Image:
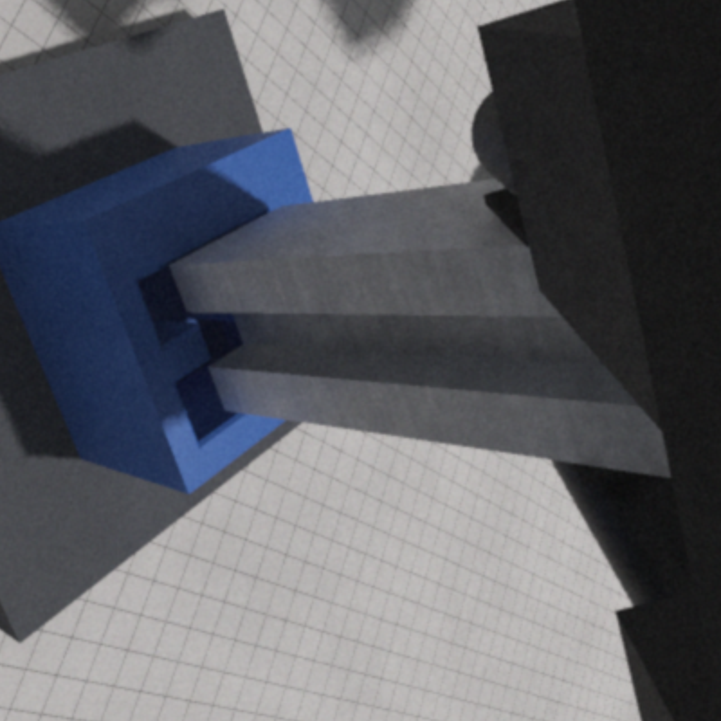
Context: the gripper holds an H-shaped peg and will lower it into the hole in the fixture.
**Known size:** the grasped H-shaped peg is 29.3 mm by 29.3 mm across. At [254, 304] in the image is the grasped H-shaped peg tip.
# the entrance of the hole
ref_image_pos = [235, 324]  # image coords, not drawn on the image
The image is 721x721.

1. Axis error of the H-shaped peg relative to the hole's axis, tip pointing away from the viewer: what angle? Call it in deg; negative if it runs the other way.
1

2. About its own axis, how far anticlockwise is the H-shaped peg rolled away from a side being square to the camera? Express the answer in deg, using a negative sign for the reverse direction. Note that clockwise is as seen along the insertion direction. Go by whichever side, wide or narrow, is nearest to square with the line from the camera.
26

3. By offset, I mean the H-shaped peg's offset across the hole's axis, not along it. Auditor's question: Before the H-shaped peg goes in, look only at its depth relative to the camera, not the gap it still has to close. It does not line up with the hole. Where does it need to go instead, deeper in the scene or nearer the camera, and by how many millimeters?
Nearer the camera, 1.3 mm

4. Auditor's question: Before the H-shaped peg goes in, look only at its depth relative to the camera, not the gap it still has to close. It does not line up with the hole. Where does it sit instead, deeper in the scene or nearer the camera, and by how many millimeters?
Deeper in the scene, 1.3 mm

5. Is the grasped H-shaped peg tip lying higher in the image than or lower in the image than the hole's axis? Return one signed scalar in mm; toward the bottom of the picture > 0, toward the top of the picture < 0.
-3.9

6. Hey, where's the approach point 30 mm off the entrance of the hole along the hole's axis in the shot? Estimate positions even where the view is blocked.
[349, 332]

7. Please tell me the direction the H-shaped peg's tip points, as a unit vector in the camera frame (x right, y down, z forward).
[-0.67, 0.03, 0.74]

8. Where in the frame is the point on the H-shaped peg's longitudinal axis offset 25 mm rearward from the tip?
[348, 305]

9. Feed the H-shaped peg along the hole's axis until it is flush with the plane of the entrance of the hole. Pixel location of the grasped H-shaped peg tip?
[242, 304]

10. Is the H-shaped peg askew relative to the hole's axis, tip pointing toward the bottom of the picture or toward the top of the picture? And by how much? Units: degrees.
2° down

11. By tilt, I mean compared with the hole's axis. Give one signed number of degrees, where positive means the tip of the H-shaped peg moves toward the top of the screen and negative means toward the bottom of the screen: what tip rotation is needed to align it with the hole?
2

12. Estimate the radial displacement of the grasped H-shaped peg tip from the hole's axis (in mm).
4.1
